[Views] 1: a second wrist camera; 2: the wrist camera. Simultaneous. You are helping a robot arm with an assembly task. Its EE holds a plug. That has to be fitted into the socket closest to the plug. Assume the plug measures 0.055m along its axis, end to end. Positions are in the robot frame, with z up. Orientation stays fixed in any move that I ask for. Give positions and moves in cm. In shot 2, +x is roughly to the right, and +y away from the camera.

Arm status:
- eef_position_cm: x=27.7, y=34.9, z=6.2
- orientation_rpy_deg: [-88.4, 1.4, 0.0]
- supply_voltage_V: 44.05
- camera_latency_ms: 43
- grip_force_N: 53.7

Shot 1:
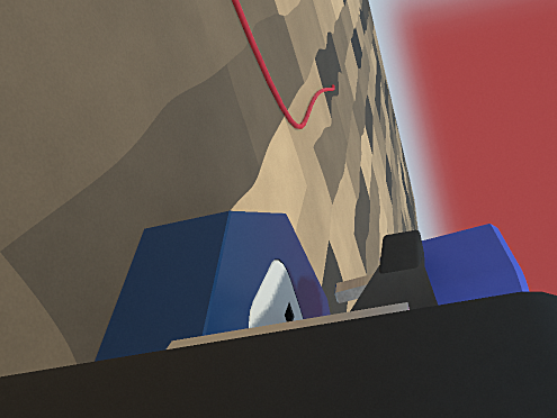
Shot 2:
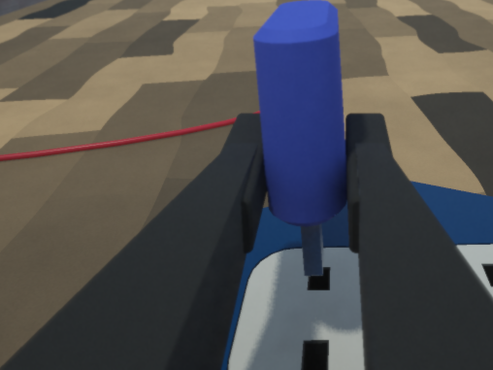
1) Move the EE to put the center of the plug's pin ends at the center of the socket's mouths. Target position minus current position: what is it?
x=0.0, y=-0.8, z=-1.4
